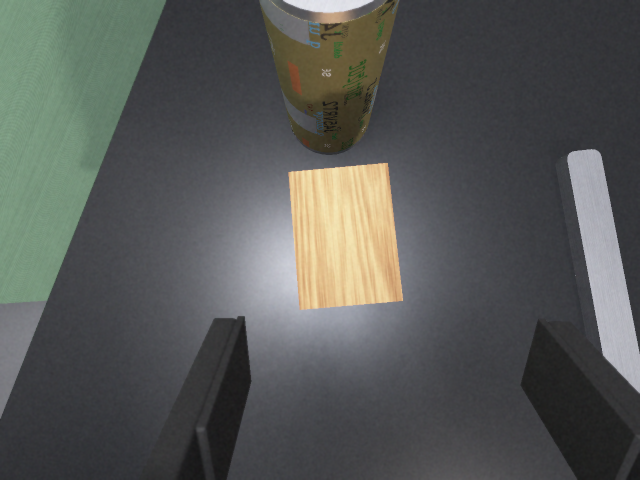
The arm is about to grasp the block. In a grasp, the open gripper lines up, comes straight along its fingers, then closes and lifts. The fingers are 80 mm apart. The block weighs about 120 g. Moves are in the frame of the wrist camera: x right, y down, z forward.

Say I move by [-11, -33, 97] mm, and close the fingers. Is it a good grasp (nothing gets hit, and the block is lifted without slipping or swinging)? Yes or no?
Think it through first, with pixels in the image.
Open fingertips: [262, 237] and [410, 237]
Their height above the table: 38 mm
Way in: clear.
The fingers overlap it by 47 mm from their tips.
Width at the pads: 46 mm
Once gripped, the pads press on it head-on.
Weight: about 120 g
Center of mass: [341, 243]
The pads can hold that.
Answer: Yes

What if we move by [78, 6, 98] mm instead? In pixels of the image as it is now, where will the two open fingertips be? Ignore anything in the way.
[424, 309] and [574, 310]
